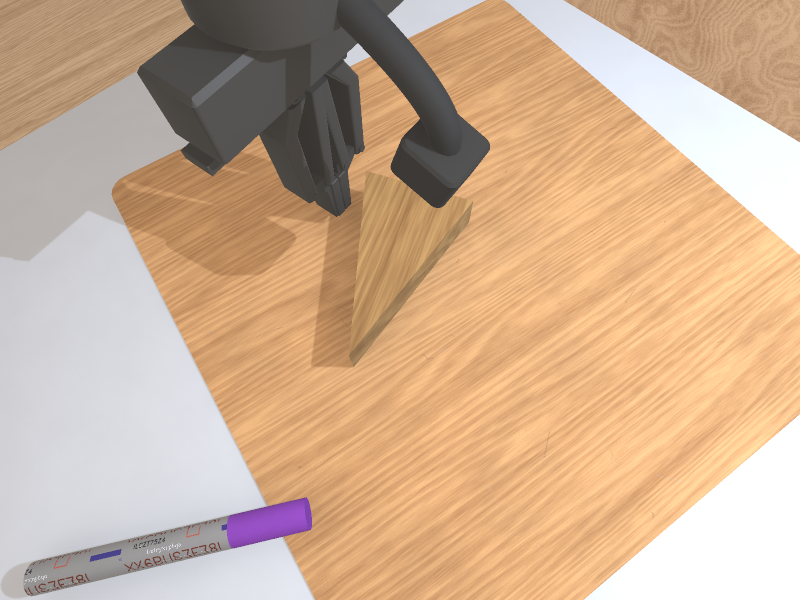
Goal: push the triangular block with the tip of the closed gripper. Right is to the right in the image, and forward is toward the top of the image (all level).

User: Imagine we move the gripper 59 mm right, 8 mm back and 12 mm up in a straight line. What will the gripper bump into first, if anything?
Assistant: The triangular block
